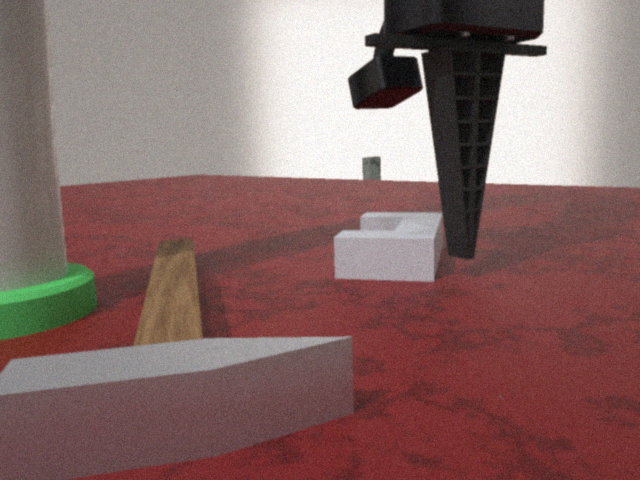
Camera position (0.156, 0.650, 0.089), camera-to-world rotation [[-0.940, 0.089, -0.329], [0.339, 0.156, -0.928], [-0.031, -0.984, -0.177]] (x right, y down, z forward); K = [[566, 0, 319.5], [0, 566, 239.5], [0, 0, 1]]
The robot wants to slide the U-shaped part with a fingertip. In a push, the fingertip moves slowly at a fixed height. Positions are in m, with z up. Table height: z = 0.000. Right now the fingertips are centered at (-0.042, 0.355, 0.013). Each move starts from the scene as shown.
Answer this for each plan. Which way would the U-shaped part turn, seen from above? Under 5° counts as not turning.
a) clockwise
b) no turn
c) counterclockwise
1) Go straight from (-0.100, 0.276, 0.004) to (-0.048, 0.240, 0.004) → c
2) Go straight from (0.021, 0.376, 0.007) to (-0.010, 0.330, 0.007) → b
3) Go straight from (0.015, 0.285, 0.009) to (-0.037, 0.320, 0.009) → c
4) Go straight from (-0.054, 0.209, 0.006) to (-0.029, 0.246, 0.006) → c
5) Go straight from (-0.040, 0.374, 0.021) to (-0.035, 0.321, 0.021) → a
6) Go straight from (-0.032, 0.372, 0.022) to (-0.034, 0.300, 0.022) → a
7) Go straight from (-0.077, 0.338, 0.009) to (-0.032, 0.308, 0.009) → a
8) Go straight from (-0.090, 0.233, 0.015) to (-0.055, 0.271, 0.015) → b
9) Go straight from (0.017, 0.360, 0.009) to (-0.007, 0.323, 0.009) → b
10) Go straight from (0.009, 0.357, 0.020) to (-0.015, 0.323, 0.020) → b
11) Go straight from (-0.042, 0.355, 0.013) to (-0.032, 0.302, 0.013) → a
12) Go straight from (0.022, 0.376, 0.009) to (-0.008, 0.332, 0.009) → b
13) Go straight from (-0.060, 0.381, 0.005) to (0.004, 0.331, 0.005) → a
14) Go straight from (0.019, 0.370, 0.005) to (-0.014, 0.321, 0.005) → b
